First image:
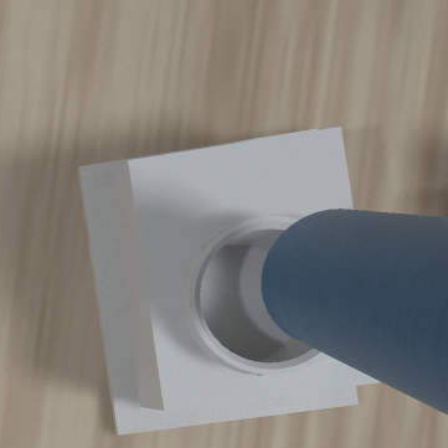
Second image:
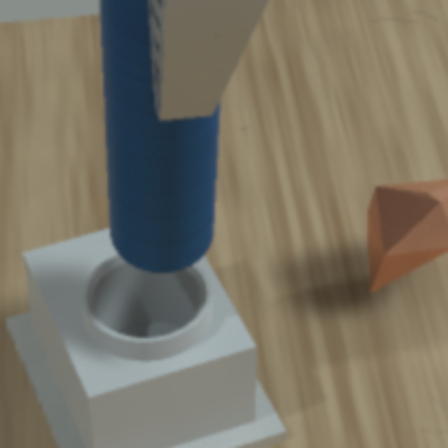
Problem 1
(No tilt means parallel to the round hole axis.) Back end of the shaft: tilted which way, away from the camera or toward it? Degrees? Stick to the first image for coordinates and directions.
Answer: Toward the camera, 4°
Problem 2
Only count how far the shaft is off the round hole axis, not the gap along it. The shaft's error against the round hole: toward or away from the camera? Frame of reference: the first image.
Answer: Away
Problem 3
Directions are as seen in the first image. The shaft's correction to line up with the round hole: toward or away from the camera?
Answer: Toward
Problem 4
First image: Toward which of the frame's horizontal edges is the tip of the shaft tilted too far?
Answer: Toward the top edge
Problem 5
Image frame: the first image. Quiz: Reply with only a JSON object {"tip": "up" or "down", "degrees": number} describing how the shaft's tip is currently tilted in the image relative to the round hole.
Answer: {"tip": "up", "degrees": 11}
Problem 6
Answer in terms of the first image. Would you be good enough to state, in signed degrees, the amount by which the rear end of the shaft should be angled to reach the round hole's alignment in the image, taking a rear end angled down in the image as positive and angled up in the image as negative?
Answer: -11°
